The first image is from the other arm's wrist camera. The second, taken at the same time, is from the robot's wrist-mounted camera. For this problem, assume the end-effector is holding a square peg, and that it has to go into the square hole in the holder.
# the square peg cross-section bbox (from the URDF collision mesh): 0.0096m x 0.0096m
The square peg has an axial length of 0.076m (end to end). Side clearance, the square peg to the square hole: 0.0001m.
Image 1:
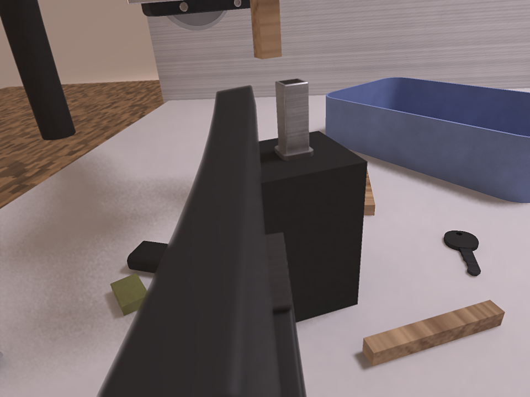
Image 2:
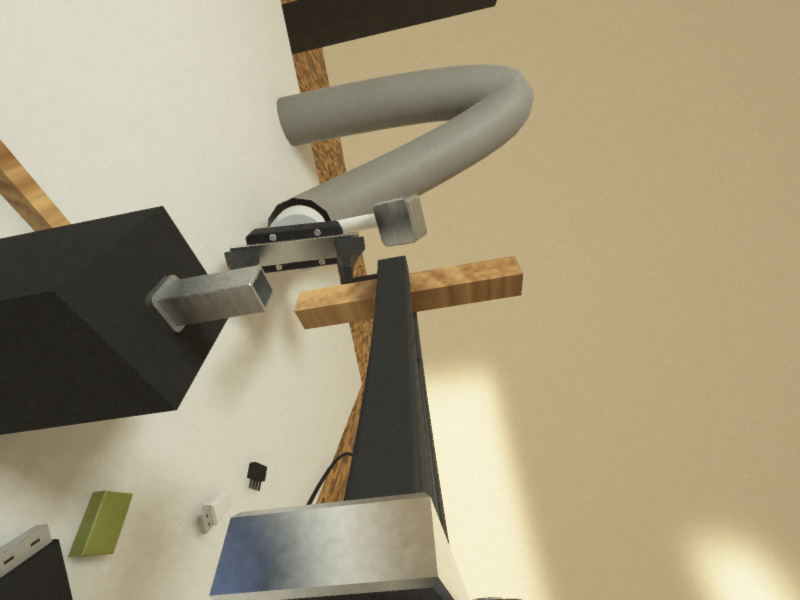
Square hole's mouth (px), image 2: [263, 288]
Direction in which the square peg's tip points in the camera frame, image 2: [-0.98, 0.16, 0.09]
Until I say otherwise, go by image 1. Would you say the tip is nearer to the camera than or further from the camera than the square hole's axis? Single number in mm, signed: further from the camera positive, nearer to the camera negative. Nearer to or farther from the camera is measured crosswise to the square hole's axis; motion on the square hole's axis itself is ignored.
0.6
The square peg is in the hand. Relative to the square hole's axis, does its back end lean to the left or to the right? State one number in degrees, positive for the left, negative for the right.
0
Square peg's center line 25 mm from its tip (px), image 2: [370, 299]
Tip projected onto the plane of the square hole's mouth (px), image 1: [269, 82]
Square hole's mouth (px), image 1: [291, 81]
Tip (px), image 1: [267, 57]
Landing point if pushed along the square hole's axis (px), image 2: [271, 315]
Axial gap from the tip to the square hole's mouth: 11.4 mm
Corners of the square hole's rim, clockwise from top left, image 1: [278, 81], [297, 78], [305, 81], [285, 84]
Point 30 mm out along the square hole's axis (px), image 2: [346, 273]
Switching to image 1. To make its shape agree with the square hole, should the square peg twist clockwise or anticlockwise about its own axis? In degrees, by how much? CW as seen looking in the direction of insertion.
5° clockwise
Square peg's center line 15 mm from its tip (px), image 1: [265, 20]
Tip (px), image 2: [301, 310]
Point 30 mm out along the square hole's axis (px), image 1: [289, 9]
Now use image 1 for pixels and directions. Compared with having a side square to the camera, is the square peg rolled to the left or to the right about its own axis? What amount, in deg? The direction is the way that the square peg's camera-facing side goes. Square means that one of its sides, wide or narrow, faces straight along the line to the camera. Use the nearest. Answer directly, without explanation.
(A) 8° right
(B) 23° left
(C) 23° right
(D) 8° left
C
